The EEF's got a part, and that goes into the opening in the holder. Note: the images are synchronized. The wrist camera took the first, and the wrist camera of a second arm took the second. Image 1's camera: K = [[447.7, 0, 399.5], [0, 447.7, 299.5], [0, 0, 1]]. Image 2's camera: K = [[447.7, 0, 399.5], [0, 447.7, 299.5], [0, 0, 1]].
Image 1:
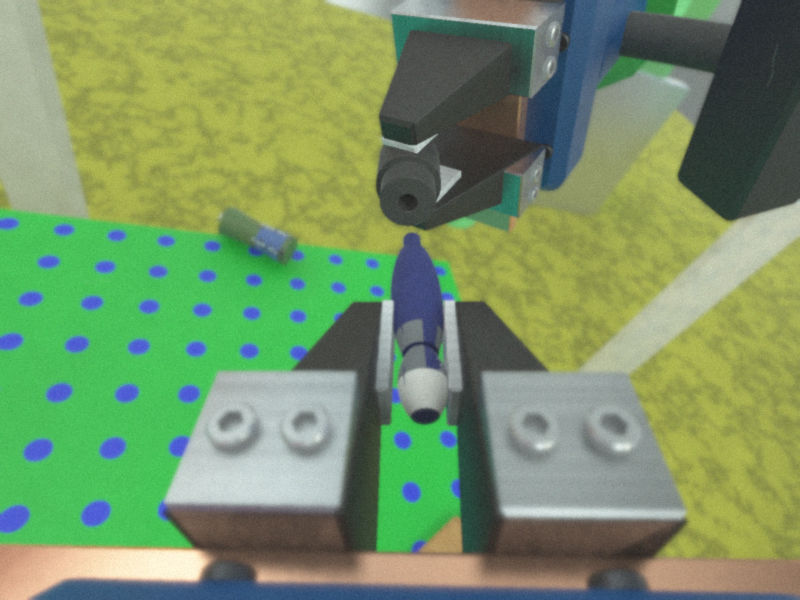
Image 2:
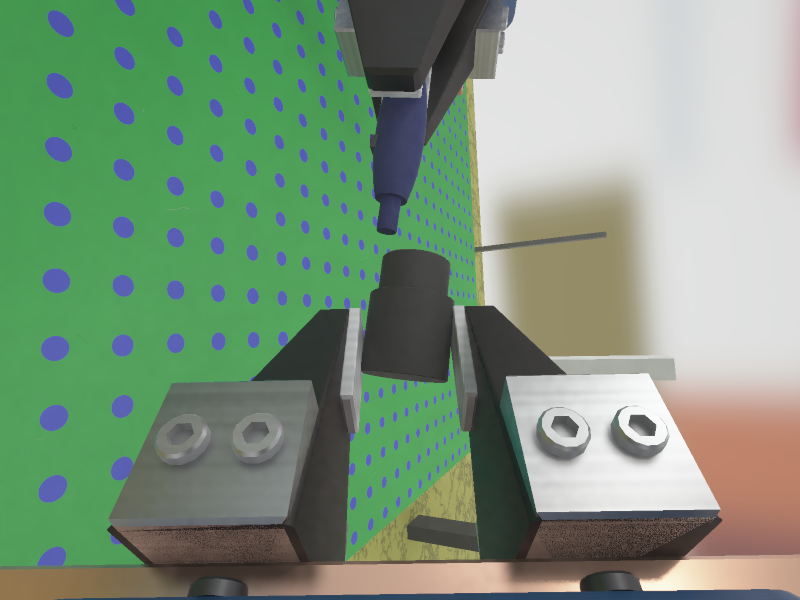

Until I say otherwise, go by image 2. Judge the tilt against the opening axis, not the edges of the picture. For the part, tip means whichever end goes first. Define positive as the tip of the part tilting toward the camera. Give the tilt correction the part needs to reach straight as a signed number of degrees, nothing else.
3

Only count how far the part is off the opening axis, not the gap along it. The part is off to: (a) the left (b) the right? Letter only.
a

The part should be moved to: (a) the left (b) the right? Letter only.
b

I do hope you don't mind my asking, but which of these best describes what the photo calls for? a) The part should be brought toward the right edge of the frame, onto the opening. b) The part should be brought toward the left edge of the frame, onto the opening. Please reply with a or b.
a
